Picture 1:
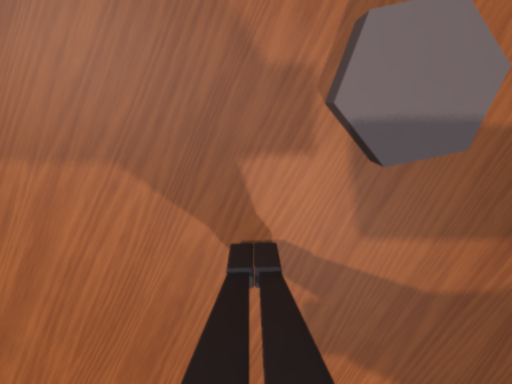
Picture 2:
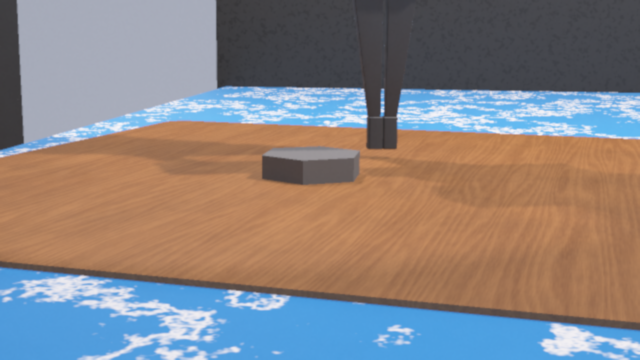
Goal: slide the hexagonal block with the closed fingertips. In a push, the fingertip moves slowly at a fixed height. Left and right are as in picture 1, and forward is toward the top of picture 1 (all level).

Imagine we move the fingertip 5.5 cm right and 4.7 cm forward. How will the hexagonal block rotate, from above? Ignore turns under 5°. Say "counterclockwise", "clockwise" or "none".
counterclockwise

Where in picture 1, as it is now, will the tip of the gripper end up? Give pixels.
(414, 126)

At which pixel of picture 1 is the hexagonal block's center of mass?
(411, 85)
